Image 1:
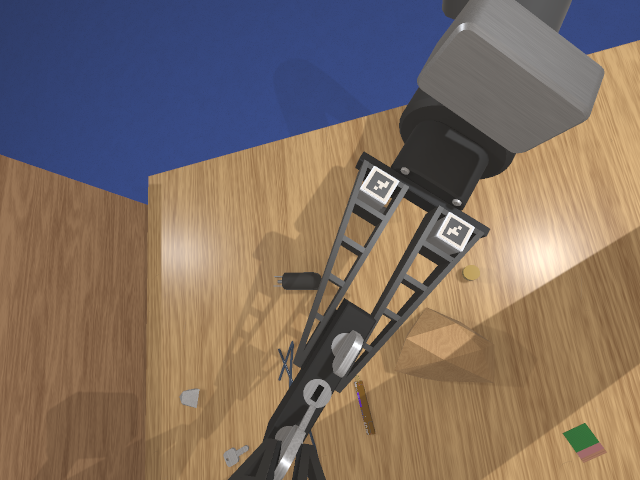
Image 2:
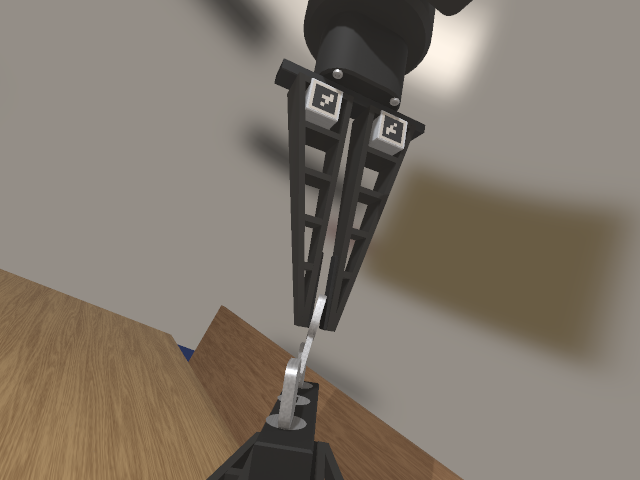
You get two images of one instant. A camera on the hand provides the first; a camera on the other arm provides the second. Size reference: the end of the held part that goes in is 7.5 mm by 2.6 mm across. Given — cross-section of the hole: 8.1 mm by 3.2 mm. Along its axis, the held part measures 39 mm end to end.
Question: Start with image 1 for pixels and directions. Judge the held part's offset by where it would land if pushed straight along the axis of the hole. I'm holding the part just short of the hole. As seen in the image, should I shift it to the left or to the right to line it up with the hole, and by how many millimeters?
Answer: To the right, 2 mm
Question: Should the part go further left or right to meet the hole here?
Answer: right
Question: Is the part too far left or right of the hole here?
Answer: left
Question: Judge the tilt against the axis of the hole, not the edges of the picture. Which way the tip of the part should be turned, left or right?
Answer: It should be turned to the left.
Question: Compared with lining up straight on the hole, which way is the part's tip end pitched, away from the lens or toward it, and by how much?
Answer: Toward the lens, 15°
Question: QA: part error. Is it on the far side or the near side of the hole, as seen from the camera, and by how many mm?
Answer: Far side, 4 mm
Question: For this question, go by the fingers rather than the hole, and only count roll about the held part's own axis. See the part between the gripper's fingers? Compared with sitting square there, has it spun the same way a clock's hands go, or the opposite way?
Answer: It has spun the same way as a clock's hands, by 20°.
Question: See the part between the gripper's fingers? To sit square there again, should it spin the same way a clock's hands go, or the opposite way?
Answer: It should spin the opposite way to a clock's hands, by 20°.
